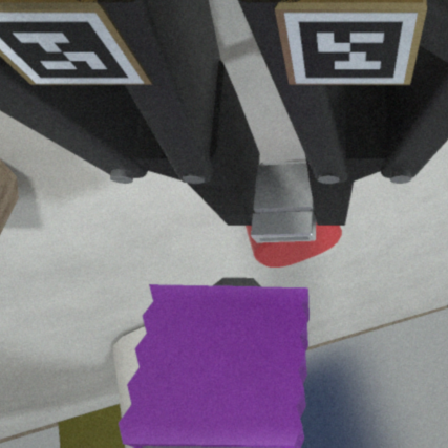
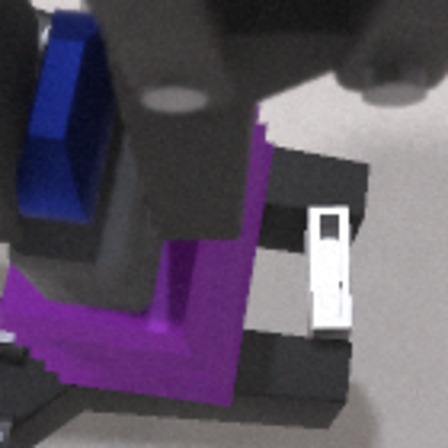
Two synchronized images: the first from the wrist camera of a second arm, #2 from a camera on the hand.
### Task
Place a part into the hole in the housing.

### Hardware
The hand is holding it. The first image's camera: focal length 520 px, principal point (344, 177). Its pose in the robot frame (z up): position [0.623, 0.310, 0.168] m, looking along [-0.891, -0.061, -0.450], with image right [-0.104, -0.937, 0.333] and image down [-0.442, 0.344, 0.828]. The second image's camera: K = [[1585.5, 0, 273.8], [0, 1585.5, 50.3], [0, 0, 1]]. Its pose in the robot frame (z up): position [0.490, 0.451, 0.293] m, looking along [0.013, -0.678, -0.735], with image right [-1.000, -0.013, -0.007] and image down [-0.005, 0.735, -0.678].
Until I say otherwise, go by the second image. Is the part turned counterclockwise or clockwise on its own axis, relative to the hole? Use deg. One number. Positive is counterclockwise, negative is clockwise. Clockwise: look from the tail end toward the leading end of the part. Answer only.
-10
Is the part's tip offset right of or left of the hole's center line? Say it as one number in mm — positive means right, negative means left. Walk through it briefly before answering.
Leading end at (177, 272), hole at (330, 266)
Gap along the axis ≈ 16.7 mm
Pushed straight in, it lands at (184, 302)
Its miss has a component of 145.5 px left
Scale that way ≈ 7.2 px/mm
Offset = 145.5 / 7.2 = 20.2 mm
Answer: -20.2
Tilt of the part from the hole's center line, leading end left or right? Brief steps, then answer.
Leading end at (177, 272)
50 mm back along its center line: (89, 137)
If it were straight, that would be at (147, 145)
The difference has a component of 59.0 px left
At about 10.04 px/mm, that's 59.0 / 10.04 = 5.9 mm
Its tail end leans asin(5.9 / 50) = 7° that way, so its leading end points right
Answer: right
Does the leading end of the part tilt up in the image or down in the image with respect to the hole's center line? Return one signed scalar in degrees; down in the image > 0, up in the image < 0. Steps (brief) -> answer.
Leading end at (177, 272)
50 mm back along its center line: (89, 137)
If it were straight, that would be at (147, 145)
The difference has a component of 9.2 px up in the image
At about 9.51 px/mm, that's 9.2 / 9.51 = 1.0 mm
Its tail end leans asin(1.0 / 50) = 1° that way, so its leading end points down in the image
Answer: +1
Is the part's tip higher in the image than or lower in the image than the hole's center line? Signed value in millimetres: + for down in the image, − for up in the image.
+5.2
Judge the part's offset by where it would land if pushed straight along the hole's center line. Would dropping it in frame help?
No
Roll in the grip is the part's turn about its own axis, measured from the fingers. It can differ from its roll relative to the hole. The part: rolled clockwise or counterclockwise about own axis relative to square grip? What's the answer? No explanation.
clockwise
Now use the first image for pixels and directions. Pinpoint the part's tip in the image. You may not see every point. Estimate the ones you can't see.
(238, 278)
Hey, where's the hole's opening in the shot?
(283, 239)
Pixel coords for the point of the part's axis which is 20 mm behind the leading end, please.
(228, 365)
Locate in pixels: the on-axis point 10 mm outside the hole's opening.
(280, 273)
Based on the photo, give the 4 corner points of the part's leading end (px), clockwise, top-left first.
(223, 277), (253, 277), (253, 279), (224, 279)
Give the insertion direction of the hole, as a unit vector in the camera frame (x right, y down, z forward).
[0.01, -0.90, 0.44]
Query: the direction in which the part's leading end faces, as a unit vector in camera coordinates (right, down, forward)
[0.01, -0.84, 0.54]
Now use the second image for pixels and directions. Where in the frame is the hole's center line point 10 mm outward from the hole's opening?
(332, 246)
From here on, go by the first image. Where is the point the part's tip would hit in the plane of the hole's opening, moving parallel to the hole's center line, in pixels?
(245, 213)
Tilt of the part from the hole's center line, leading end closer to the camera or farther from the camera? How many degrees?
7 degrees farther
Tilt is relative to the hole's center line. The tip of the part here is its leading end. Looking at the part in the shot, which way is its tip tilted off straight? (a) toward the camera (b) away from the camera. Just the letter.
b
